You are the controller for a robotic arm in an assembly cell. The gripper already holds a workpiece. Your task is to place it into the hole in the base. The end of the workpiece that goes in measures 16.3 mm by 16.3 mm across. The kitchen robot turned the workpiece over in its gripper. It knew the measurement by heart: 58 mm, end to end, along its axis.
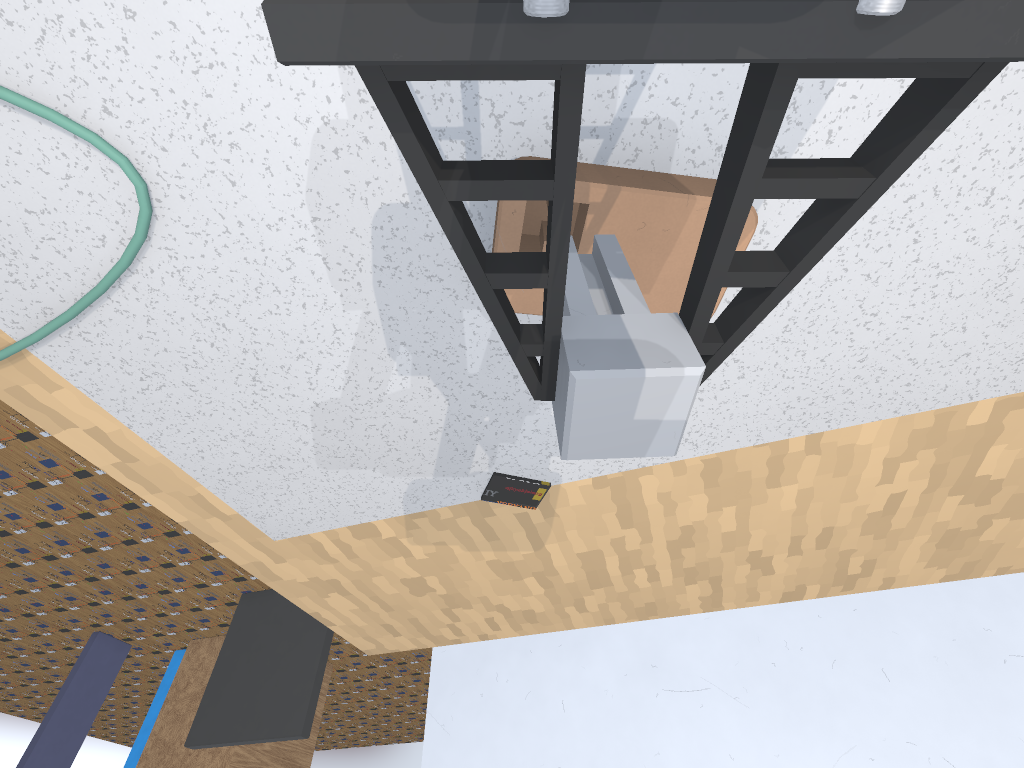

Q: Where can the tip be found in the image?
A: (580, 263)
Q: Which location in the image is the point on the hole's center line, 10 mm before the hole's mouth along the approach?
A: (555, 246)
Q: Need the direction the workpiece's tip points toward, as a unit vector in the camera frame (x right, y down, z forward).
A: [-0.05, -0.66, 0.75]
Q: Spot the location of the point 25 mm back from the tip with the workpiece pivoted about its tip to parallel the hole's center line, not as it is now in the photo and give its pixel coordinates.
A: (592, 319)
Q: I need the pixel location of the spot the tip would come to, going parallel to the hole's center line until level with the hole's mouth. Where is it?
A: (571, 226)
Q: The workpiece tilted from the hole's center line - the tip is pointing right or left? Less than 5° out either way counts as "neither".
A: neither
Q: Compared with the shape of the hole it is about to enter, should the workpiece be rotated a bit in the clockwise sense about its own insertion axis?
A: Yes
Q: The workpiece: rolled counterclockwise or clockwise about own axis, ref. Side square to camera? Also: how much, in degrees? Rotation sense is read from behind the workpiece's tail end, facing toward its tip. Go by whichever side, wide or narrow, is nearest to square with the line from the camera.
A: 20.3° clockwise
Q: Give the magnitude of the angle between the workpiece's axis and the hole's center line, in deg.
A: 2.5
